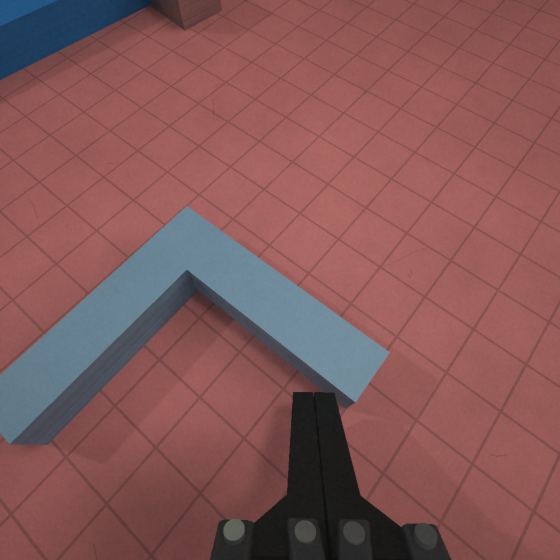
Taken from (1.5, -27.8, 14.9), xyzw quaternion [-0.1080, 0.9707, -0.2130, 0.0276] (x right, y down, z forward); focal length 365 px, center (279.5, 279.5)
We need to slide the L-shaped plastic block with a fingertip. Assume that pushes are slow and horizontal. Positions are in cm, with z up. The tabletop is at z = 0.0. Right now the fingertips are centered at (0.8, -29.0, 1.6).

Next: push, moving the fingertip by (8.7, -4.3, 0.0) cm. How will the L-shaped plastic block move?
It slides along with almost no turn.

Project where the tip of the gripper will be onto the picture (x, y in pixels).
(124, 257)

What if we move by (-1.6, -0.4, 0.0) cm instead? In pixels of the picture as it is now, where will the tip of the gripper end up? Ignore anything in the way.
(361, 413)
